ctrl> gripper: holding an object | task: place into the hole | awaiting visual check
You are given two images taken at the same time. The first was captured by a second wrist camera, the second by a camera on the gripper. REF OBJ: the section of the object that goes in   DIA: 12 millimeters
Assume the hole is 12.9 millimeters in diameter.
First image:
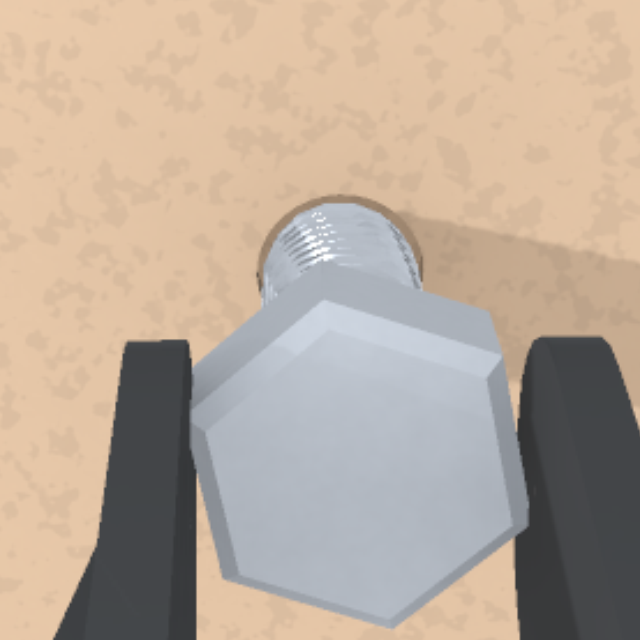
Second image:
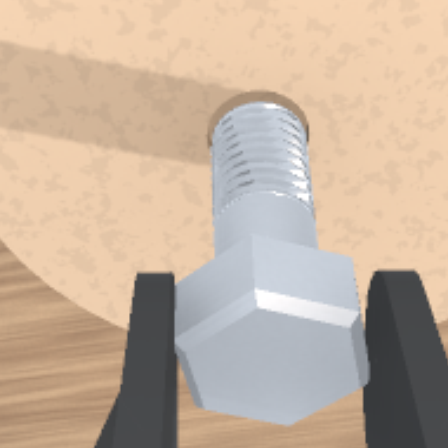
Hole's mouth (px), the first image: [340, 272]
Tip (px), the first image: [339, 274]
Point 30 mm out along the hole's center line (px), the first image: [358, 457]
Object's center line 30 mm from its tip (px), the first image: [354, 426]
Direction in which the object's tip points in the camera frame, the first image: [0.03, -0.38, 0.93]
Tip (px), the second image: [258, 138]
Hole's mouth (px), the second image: [258, 135]
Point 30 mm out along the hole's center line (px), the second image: [268, 293]
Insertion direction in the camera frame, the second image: [0.01, -0.67, 0.74]
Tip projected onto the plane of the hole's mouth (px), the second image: [258, 135]
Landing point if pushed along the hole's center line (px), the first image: [339, 272]
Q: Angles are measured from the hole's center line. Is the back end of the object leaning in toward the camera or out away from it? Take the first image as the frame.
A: toward
